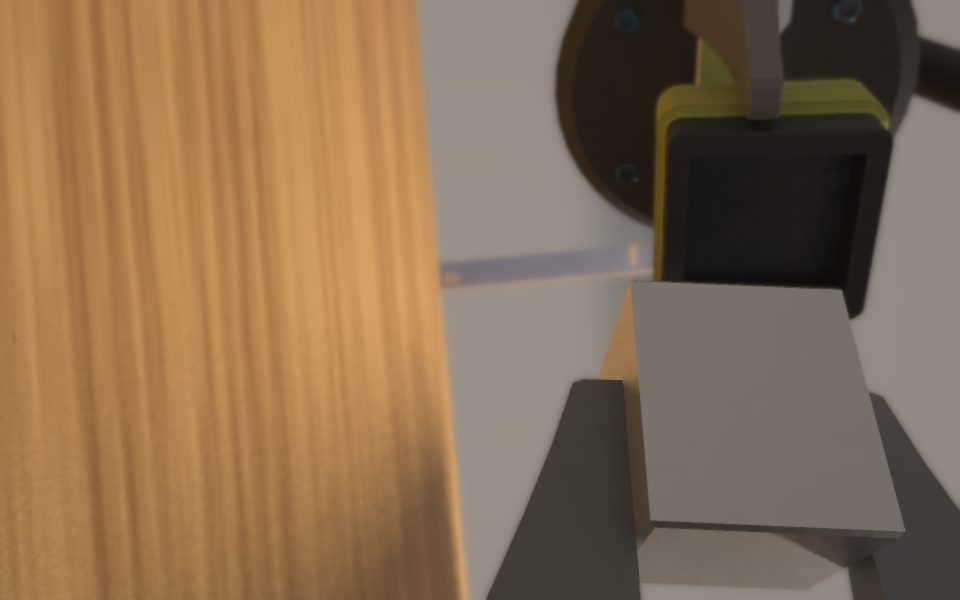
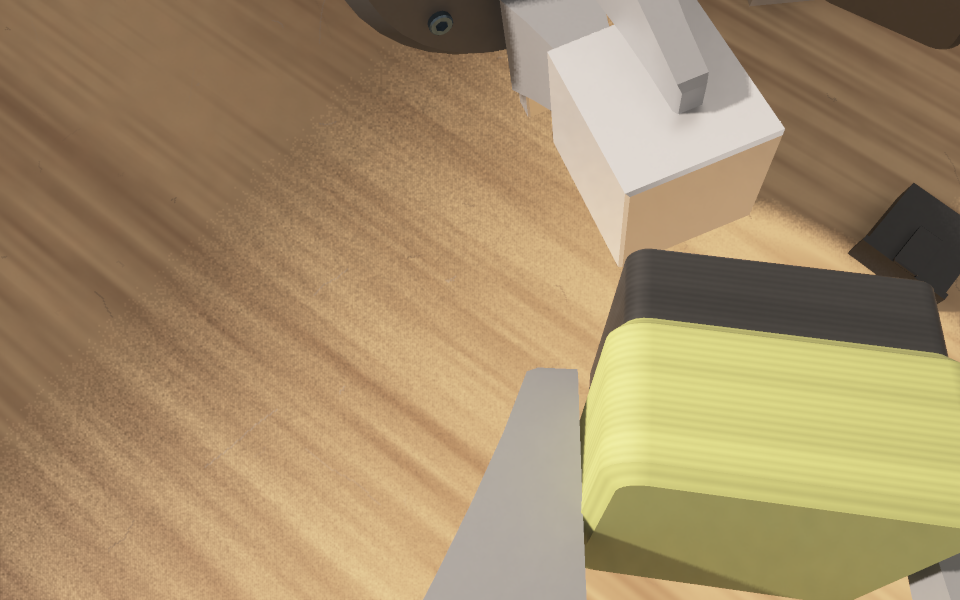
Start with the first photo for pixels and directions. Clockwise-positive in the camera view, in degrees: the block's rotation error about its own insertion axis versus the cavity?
10°
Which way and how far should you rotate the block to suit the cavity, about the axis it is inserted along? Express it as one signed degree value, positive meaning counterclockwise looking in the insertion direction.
+10°
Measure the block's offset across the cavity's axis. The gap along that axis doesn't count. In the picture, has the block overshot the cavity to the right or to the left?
It has overshot to the left.
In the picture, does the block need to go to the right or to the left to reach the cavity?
It needs to go to the right.
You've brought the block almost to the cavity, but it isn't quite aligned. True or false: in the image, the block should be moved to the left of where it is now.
False
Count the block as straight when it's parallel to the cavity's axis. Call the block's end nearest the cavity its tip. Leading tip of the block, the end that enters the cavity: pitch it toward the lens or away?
Away
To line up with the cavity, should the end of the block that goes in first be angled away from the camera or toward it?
away
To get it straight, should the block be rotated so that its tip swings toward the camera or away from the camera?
Away from the camera
